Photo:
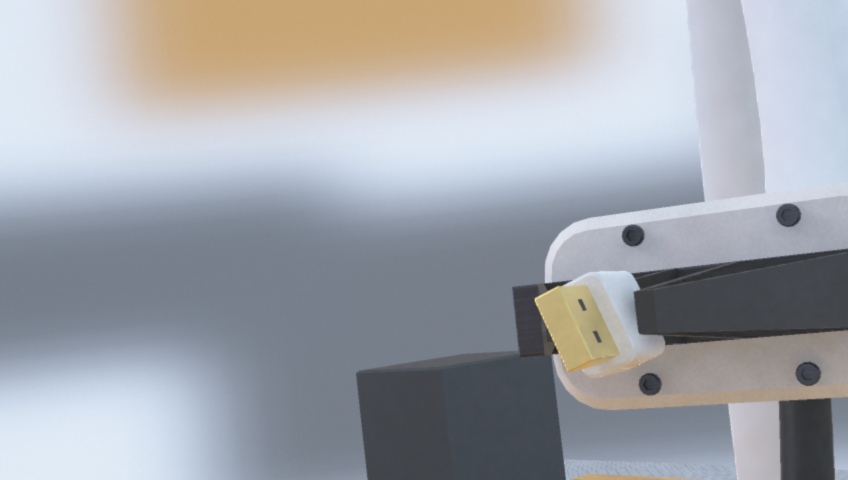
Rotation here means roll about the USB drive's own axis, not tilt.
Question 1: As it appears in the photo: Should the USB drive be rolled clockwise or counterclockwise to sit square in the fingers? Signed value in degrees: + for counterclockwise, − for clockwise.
-20
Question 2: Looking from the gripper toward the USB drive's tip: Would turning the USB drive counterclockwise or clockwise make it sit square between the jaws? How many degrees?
20 degrees counterclockwise
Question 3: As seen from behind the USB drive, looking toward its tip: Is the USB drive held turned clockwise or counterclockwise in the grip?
clockwise
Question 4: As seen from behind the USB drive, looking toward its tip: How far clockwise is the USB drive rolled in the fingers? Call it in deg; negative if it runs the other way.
20
